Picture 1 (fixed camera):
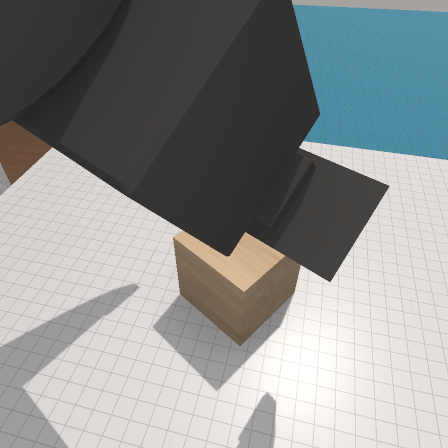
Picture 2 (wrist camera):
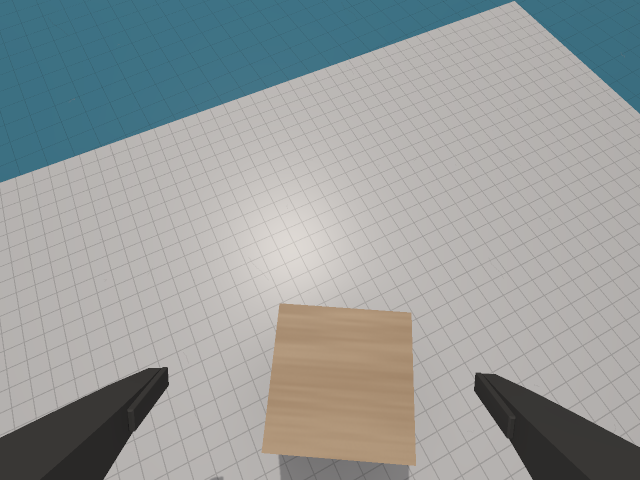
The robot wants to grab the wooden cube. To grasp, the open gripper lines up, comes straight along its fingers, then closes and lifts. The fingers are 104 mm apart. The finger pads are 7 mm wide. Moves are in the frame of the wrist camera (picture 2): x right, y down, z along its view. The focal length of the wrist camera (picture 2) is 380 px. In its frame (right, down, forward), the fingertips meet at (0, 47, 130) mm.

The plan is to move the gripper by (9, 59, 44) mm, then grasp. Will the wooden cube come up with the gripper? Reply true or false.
false

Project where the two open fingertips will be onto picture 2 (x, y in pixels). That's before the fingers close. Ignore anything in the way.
(226, 470) and (454, 475)

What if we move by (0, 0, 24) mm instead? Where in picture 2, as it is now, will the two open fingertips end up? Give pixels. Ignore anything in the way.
(192, 354) and (450, 359)

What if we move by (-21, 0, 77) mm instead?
(185, 326) and (377, 329)
